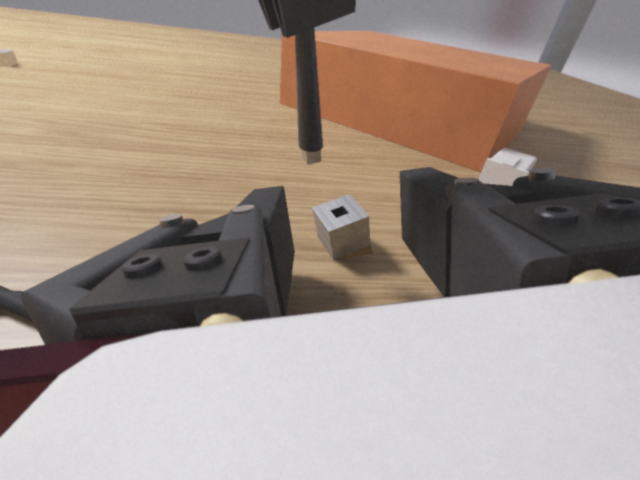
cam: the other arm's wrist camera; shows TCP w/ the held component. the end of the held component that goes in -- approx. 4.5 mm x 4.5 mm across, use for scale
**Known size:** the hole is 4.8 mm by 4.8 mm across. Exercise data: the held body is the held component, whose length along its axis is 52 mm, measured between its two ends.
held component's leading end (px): (311, 160)
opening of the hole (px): (339, 211)
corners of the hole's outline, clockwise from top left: (330, 210), (342, 205), (348, 213), (336, 217)
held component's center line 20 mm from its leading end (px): (307, 91)
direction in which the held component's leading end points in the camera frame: [0.03, 0.75, 0.66]
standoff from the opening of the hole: 2.3 cm
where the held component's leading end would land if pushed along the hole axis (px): (321, 218)
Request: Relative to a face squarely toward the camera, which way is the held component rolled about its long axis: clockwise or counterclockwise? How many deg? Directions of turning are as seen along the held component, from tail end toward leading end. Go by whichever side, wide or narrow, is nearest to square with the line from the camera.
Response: Can't tell exactly from this view: probably between 3 deg counterclockwise and 32 deg counterclockwise. A closer look or another angle would help.
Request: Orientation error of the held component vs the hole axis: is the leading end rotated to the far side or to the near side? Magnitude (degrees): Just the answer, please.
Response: 1 deg to the near side
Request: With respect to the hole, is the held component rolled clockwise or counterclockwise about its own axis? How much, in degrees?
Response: Can't tell exactly from this view: probably between 20 deg clockwise and 10 deg counterclockwise. A closer look or another angle would help.
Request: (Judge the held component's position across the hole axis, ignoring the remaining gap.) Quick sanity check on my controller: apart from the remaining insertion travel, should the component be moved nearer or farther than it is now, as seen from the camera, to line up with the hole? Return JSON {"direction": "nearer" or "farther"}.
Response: {"direction": "farther"}
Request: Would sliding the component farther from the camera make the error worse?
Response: No
